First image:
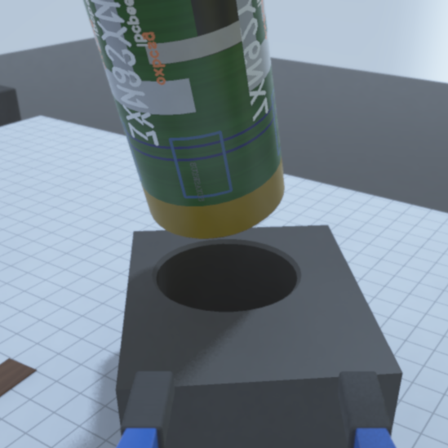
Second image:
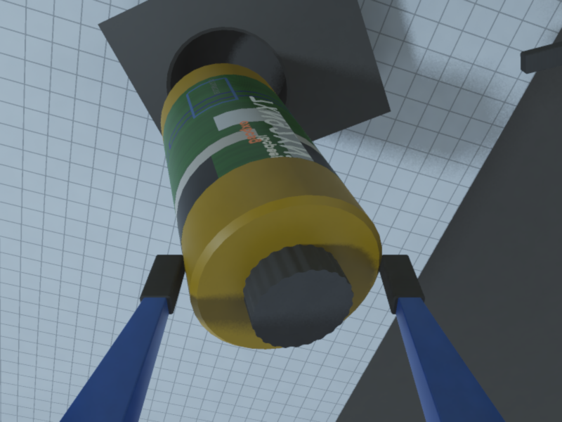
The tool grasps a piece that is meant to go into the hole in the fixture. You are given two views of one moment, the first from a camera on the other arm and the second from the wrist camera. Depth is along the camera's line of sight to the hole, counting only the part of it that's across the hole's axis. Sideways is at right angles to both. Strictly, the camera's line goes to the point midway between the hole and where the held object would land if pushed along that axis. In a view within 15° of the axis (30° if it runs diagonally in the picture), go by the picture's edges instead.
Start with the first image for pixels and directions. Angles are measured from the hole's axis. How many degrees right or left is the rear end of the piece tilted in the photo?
9° left.
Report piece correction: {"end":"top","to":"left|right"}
{"end":"top","to":"right"}
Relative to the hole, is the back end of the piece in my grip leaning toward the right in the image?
No
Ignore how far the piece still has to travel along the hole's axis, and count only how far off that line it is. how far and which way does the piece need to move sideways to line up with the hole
4.4 mm right
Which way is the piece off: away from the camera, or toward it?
away
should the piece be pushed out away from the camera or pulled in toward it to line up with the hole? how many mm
pulled in toward the camera, 1.4 mm
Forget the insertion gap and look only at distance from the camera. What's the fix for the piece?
Move it toward the camera.
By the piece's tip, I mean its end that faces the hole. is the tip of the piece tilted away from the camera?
yes
